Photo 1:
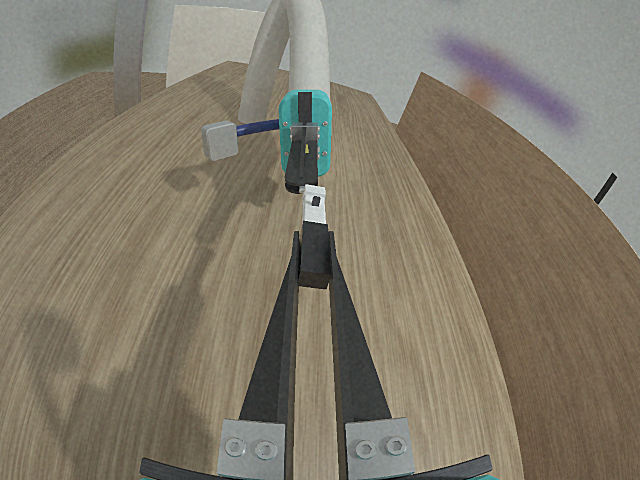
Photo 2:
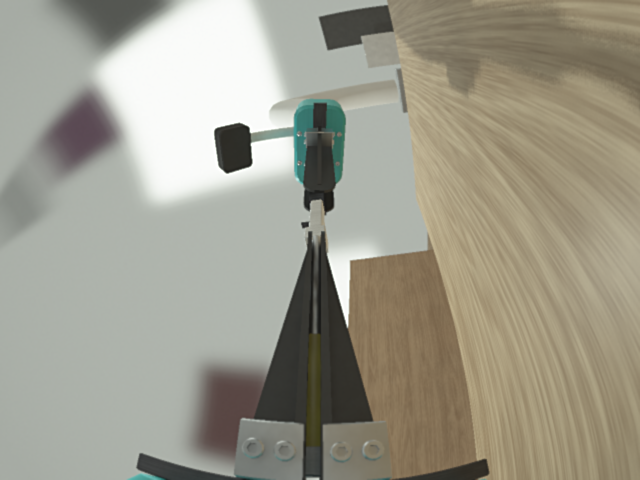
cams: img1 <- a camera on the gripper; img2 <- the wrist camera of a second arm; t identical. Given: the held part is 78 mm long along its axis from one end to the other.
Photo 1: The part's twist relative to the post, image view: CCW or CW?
CW
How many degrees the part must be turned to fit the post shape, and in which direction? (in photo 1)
10.9° counterclockwise
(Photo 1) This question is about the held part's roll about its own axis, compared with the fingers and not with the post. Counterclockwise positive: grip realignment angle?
+10.9°
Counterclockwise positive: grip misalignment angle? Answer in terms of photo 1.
-10.9°
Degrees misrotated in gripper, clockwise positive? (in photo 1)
+10.9°
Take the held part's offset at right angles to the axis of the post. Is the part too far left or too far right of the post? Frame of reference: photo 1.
right
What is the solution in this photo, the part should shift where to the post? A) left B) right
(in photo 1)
A
